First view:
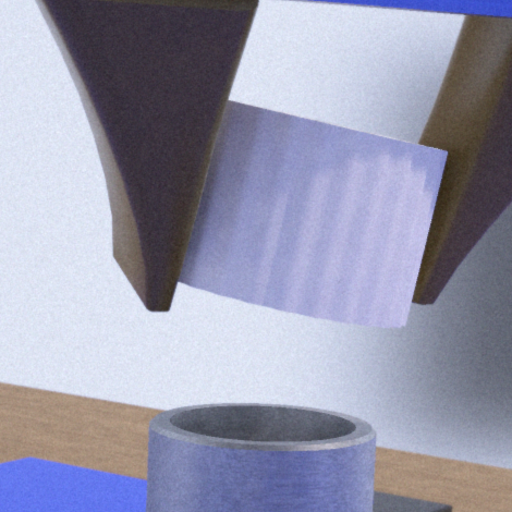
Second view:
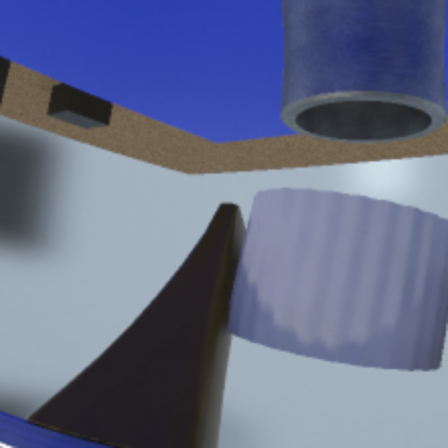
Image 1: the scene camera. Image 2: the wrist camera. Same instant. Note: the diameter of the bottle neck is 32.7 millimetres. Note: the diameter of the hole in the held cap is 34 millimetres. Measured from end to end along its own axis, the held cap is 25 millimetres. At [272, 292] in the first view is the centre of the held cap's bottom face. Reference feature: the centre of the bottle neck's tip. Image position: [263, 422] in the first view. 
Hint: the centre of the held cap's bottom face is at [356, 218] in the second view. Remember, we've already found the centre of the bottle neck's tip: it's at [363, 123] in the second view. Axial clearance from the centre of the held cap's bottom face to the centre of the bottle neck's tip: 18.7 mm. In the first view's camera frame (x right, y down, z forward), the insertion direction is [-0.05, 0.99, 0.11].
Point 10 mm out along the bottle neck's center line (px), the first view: [266, 354]
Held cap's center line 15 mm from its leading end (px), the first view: [296, 190]
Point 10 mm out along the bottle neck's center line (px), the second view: [363, 173]
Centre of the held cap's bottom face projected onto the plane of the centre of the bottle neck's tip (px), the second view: [357, 124]
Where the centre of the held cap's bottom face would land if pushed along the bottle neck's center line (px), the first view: [266, 421]
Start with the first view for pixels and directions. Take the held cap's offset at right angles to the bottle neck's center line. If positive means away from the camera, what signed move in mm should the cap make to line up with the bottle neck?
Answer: -1.4 mm
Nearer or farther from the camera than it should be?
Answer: farther
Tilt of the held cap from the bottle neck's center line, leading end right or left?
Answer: Left
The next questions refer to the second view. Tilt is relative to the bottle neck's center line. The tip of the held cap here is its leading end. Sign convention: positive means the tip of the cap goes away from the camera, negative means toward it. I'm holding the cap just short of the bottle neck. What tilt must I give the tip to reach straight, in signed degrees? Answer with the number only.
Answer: -5.5
